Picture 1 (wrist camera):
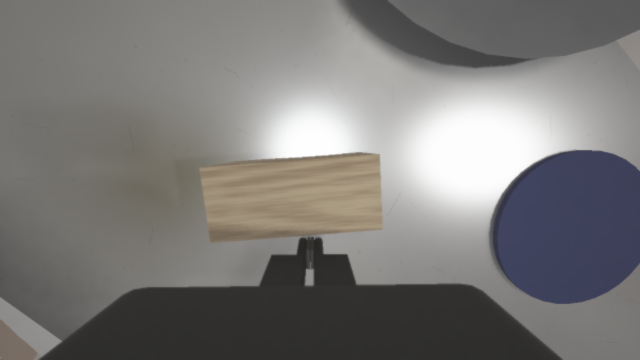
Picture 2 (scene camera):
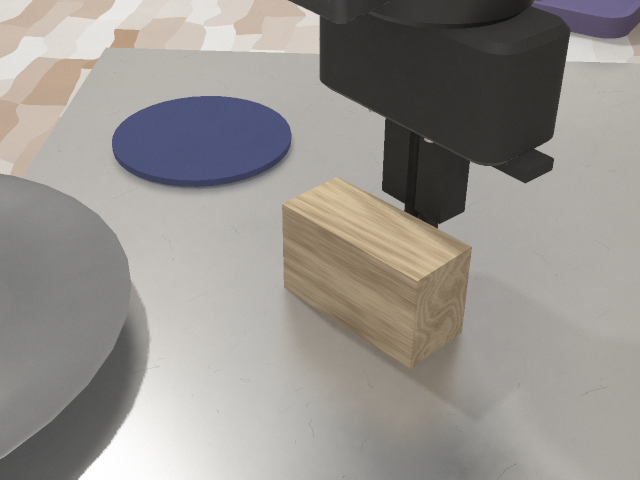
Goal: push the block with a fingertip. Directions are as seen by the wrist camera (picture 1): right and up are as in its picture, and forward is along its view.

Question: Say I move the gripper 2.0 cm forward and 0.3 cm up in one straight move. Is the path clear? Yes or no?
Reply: No
